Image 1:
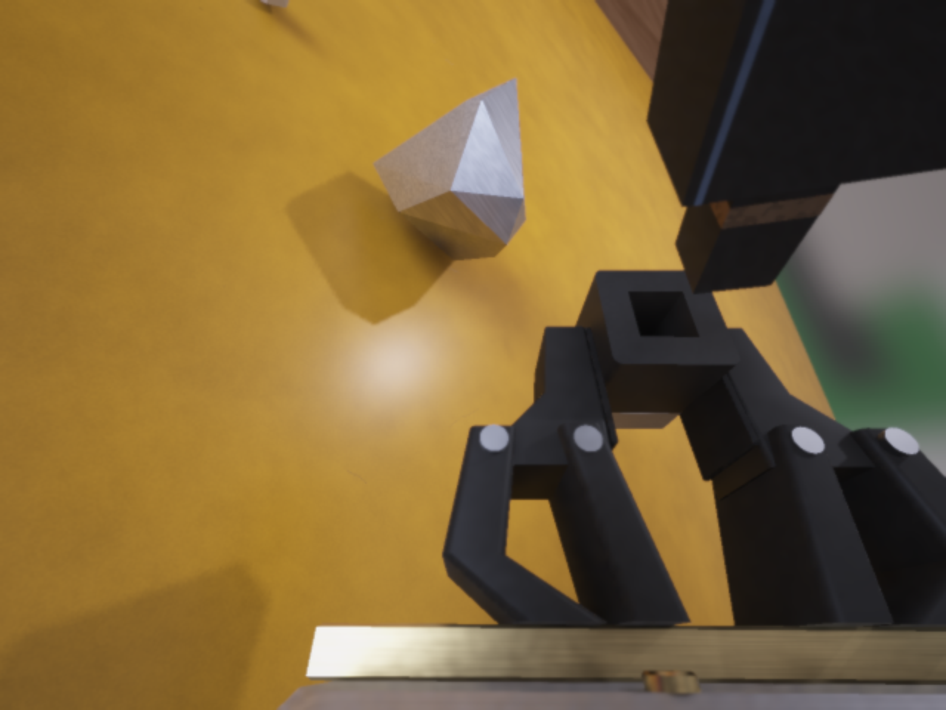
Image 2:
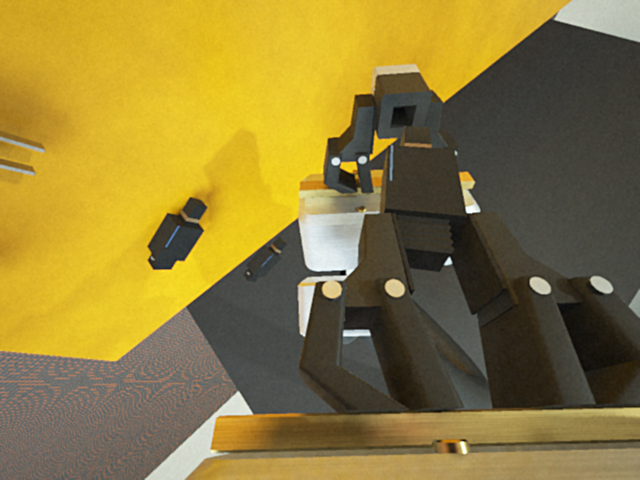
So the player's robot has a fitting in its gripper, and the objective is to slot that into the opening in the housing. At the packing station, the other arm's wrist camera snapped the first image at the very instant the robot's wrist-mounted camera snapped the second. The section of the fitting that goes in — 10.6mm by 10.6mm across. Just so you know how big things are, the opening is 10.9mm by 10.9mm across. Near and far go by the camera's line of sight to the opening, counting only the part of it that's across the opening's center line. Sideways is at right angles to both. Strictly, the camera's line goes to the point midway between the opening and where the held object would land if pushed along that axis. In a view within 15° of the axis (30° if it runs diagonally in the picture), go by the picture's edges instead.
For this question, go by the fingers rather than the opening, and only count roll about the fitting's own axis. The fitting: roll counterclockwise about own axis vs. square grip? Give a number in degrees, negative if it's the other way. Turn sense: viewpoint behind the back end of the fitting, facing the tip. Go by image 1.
3
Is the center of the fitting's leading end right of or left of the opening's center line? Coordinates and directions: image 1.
right
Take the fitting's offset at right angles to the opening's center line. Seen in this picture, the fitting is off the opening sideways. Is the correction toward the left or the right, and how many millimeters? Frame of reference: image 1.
Toward the left, 3.0 mm
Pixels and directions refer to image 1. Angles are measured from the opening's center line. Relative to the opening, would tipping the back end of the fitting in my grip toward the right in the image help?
Yes
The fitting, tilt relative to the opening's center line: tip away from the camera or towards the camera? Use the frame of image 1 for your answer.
away
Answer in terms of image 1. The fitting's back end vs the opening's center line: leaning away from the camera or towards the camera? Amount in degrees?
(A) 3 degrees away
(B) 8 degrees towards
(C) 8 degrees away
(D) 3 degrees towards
B
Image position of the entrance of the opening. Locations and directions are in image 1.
[662, 313]
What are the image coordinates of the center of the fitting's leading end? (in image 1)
[718, 265]
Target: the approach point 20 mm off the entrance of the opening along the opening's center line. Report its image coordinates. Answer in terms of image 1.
[719, 228]
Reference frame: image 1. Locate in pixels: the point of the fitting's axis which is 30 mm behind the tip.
[831, 33]
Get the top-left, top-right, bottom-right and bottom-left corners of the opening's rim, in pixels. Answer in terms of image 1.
[627, 291], [682, 291], [699, 337], [640, 336]
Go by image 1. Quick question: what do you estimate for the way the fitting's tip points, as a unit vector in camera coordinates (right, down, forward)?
[0.19, 0.51, 0.84]
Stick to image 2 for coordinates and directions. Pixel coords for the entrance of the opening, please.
[402, 117]
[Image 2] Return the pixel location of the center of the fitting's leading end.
[413, 137]
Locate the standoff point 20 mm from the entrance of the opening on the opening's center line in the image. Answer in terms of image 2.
[412, 140]
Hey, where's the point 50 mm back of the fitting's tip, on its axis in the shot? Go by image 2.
[417, 220]
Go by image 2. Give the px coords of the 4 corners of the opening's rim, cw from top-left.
[393, 106], [417, 104], [411, 126], [389, 128]
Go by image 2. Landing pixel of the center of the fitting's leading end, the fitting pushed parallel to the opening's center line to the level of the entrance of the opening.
[406, 120]
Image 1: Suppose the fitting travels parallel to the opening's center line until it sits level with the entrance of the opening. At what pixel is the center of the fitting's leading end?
[677, 321]
